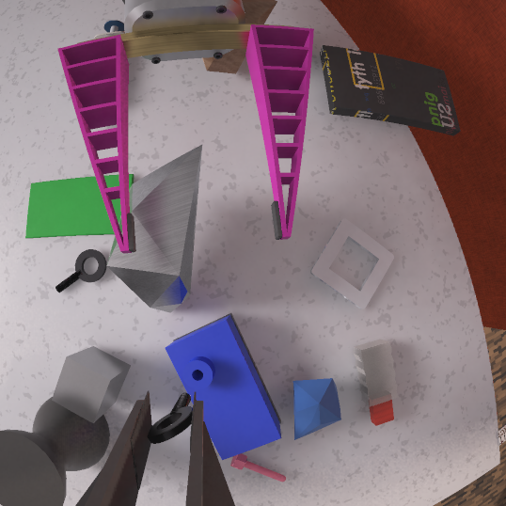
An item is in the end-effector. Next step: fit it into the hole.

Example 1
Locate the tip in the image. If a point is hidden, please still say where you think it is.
(185, 397)
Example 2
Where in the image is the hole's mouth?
(197, 375)
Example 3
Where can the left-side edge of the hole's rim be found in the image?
(192, 374)
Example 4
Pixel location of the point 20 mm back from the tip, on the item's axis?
(177, 413)
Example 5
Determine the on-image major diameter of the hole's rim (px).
11
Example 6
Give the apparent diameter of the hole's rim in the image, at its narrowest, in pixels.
11
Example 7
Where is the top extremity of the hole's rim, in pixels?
(197, 369)
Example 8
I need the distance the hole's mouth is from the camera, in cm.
20.2 cm
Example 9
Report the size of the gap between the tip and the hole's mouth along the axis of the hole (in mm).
25.9
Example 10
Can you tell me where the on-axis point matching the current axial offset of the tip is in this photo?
(188, 388)
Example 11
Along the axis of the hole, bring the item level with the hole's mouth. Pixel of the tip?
(194, 383)
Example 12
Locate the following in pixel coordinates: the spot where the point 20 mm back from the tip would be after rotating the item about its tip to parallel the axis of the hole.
(176, 411)
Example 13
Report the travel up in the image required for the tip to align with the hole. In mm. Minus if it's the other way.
+5.0
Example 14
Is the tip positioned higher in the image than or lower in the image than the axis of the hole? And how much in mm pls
5.0 mm lower
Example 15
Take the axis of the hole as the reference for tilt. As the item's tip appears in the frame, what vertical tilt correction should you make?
Tip tilted down
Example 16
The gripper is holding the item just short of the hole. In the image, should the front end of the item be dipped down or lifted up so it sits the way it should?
down
